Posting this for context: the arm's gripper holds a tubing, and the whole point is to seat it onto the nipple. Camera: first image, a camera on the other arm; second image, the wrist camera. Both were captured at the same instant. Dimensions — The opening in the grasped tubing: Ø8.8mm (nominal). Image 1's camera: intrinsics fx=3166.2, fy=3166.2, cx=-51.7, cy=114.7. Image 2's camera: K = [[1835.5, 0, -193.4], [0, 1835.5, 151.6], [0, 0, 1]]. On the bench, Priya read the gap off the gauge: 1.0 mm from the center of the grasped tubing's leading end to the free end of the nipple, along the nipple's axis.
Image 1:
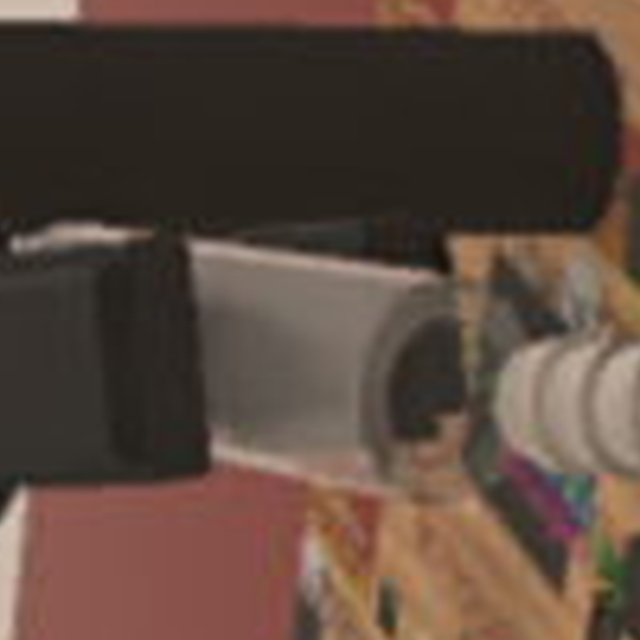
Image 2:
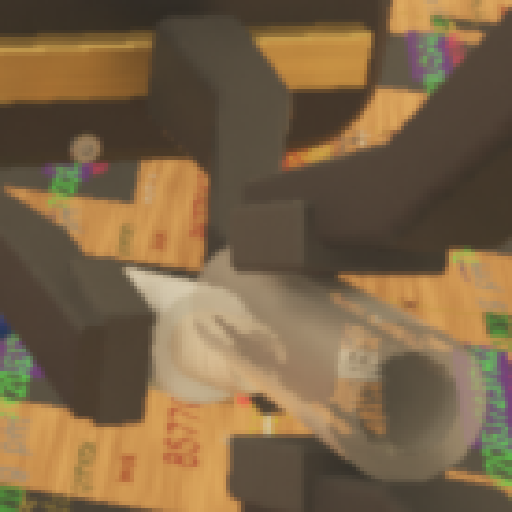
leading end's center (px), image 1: (446, 392)
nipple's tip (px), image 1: (534, 402)
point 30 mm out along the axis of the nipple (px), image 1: (199, 388)
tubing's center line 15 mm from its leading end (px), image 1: (293, 363)
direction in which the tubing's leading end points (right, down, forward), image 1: [0.50, 0.04, -0.86]
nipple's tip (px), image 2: (257, 361)
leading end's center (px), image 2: (253, 303)
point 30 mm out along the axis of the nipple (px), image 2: (390, 401)
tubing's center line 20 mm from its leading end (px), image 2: (319, 346)
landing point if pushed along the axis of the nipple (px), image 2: (249, 302)
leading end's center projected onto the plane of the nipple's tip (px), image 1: (459, 392)
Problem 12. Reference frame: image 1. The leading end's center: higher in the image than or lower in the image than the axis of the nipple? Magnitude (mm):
0.4 mm higher
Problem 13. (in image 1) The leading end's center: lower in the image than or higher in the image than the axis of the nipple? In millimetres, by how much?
0.4 mm higher
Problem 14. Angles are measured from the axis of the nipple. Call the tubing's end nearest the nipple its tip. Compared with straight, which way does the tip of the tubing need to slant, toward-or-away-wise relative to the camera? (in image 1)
Away from the camera
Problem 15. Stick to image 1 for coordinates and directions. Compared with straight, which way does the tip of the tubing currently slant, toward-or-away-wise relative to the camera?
Toward the camera
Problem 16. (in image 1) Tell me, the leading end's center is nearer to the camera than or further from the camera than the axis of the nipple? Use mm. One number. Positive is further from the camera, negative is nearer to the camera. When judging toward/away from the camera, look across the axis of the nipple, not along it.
-6.4
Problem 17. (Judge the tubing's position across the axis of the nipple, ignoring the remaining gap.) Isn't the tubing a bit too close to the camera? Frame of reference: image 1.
Yes
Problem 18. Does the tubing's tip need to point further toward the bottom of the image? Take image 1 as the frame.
No
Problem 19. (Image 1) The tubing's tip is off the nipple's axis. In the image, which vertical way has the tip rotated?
Down
